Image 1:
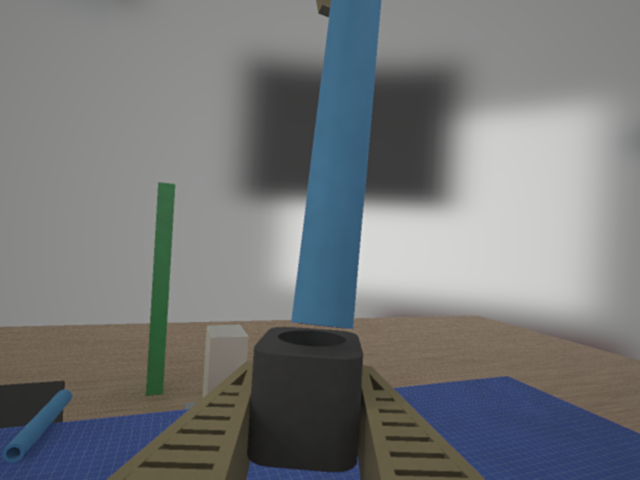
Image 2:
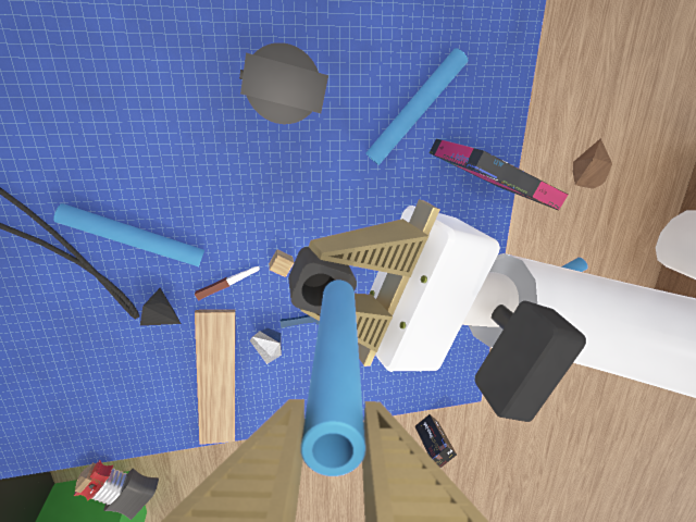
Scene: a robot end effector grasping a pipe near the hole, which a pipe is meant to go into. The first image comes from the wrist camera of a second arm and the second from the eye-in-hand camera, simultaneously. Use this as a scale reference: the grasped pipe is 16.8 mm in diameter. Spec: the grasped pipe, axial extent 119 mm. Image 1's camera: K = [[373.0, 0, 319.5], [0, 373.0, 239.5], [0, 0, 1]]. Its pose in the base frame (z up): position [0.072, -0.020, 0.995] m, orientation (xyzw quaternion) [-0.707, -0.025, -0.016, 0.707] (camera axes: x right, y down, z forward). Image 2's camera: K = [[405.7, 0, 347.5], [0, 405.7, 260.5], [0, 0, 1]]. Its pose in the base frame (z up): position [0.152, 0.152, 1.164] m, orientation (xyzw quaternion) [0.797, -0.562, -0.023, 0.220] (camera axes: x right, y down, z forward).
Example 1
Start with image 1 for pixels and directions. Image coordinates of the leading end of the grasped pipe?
[321, 325]

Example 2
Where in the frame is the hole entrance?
[311, 337]

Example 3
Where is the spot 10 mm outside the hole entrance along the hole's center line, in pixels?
[314, 303]

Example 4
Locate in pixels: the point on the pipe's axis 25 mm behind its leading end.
[331, 235]

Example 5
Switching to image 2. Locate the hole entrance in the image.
[319, 290]

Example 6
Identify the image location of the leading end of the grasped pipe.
[338, 294]

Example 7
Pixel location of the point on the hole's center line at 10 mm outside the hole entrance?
[322, 298]

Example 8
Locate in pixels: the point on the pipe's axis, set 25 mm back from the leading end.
[338, 312]

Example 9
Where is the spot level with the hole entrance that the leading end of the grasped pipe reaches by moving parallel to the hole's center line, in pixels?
[337, 290]

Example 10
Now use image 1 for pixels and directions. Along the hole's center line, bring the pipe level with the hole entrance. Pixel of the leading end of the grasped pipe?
[320, 346]

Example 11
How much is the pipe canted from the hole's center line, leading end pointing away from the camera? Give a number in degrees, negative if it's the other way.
-12

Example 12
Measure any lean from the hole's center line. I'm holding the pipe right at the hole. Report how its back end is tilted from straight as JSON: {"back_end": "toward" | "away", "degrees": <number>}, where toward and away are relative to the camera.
{"back_end": "away", "degrees": 12}

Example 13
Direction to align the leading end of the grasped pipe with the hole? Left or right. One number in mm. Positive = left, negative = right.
2.6

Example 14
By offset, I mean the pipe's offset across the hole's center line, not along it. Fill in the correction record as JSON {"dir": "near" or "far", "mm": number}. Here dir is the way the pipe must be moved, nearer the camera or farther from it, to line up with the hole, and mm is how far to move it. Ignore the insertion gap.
{"dir": "far", "mm": 9.3}

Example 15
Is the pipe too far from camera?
No

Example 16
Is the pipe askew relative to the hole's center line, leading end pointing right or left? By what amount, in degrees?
3° left

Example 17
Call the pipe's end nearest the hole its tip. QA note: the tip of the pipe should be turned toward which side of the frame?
Right

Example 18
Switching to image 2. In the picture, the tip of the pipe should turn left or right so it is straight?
left

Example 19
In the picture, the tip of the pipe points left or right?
right
